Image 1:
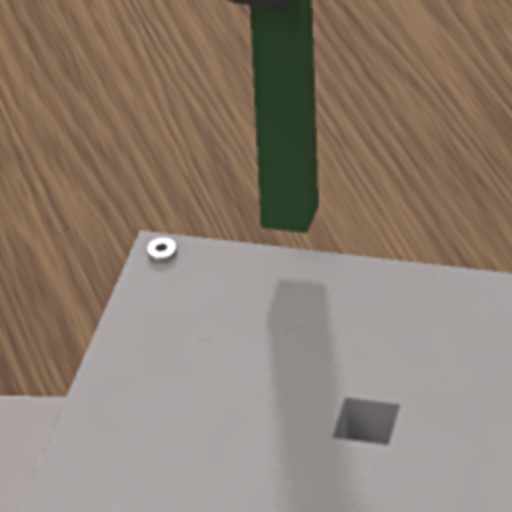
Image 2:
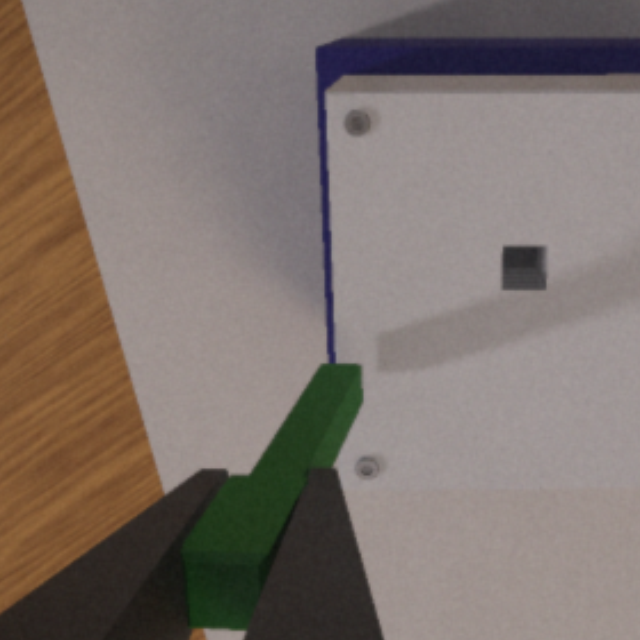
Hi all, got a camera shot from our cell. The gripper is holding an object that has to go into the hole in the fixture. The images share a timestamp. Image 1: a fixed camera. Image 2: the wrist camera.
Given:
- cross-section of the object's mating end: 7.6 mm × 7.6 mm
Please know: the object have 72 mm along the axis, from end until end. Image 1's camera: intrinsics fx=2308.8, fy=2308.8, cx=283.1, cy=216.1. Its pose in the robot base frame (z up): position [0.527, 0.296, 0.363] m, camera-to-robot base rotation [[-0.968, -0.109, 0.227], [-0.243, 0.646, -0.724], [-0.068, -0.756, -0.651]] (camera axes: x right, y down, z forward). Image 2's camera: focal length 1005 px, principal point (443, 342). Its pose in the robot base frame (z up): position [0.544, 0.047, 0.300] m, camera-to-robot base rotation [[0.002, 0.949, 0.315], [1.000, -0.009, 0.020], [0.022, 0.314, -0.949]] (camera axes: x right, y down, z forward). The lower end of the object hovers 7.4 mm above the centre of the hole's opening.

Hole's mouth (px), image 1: (366, 421)
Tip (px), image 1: (290, 219)
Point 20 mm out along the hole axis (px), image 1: (360, 322)
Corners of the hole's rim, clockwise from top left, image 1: (345, 397), (400, 404), (388, 445), (332, 437)
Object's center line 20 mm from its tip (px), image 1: (285, 111)
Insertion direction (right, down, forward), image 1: [0.07, 0.76, 0.65]
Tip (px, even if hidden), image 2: (342, 382)
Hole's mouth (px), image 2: (524, 268)
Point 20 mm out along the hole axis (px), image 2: (536, 297)
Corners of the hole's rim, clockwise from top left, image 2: (502, 246), (547, 245), (546, 290), (501, 290)
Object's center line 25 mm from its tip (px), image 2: (313, 435)
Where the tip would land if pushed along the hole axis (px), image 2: (345, 368)
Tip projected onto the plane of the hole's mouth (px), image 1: (293, 254)
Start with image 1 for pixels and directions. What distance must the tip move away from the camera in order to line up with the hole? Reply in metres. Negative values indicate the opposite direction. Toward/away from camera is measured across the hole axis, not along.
-0.0382
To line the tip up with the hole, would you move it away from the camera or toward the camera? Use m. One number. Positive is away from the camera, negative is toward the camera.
-0.0382
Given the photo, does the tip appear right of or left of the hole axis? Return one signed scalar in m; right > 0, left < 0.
-0.0093
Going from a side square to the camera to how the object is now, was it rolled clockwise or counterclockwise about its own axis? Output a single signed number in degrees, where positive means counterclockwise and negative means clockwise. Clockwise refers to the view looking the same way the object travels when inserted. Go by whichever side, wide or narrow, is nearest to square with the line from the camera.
-16
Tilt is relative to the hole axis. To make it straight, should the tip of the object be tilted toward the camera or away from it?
The tip should be tilted 7° away from the camera.
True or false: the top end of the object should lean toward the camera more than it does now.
True
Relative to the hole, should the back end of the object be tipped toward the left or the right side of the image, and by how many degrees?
Toward the left side, 2 degrees
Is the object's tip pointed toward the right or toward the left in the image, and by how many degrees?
Toward the left, 2°
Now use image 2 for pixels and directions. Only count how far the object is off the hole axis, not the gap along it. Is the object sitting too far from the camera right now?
Yes
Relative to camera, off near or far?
Far
